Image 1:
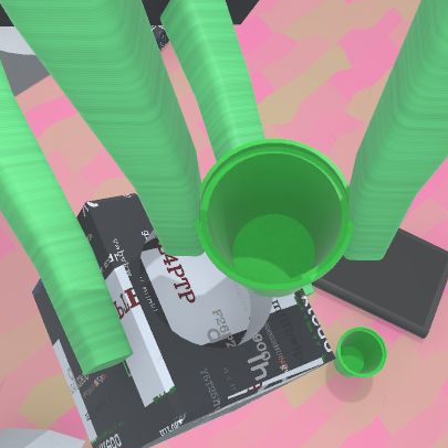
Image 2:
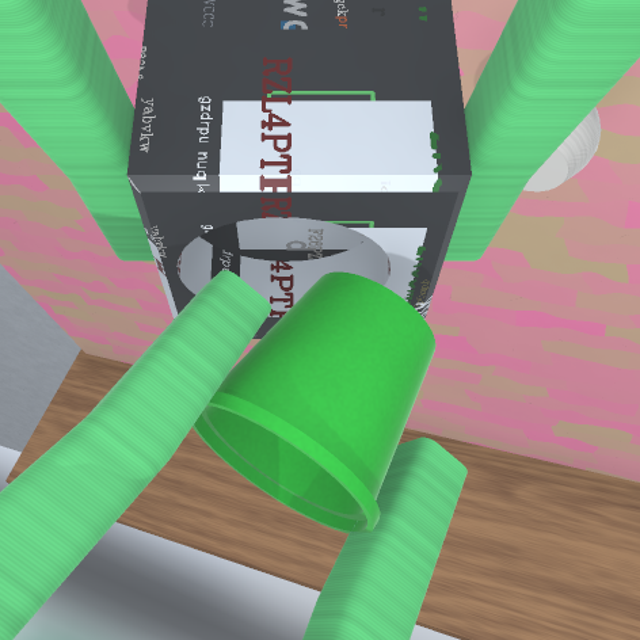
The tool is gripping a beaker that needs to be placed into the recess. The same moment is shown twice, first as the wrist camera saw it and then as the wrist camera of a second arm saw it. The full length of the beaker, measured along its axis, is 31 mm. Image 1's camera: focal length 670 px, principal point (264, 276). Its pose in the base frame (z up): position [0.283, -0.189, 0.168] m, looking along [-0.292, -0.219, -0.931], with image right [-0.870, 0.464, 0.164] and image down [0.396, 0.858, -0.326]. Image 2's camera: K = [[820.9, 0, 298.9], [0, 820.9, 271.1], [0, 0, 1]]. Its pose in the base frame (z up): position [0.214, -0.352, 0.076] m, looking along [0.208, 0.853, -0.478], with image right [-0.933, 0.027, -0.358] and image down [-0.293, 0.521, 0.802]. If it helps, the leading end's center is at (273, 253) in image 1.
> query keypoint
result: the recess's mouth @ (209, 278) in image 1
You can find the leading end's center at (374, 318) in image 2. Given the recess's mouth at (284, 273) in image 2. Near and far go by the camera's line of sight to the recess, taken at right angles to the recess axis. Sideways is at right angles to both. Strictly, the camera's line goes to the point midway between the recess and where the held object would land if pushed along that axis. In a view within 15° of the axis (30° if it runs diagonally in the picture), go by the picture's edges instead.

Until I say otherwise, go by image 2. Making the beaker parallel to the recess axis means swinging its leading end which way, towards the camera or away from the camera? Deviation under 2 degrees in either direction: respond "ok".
towards
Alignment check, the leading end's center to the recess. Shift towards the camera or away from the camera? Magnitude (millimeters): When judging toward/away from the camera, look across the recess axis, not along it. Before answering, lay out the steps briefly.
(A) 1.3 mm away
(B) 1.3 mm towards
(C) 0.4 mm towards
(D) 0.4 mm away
Image 2: leading end at (374, 318), recess at (284, 273)
Image 1: leading end at (273, 253), recess at (209, 278)
Let g be the gap along the axis, d the offset away from image 2's camera, and s the offset to the right in image 2
s ≈ 15.2 mm
In image 2 it looks 7.5 mm out along the axis: 0.88 g + 0.46 d - 0.03 s = 7.5
In image 1 it looks 6.4 mm across the axis (down is positive): 0.94 d + 0.34 s = 6.4
Solving: g = 8.4 mm, d = 1.3 mm
Final answer: B
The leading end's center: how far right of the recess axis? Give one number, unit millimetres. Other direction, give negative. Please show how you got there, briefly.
Leading end at (374, 318), recess at (284, 273)
Gap along the axis ≈ 8.3 mm
Pushed straight in, it lands at (372, 274)
Its miss has a component of 88.1 px right
Scale that way ≈ 5.78 px/mm
Offset = 88.1 / 5.78 = 15.2 mm
Final answer: 15.2
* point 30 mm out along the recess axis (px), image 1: (269, 224)
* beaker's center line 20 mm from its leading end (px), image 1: (274, 228)
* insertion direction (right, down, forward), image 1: [-0.49, 0.39, 0.78]
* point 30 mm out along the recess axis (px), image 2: (282, 443)
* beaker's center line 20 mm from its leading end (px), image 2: (312, 413)
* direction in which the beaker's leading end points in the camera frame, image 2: [0.53, -0.73, 0.44]
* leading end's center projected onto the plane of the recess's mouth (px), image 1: (257, 267)
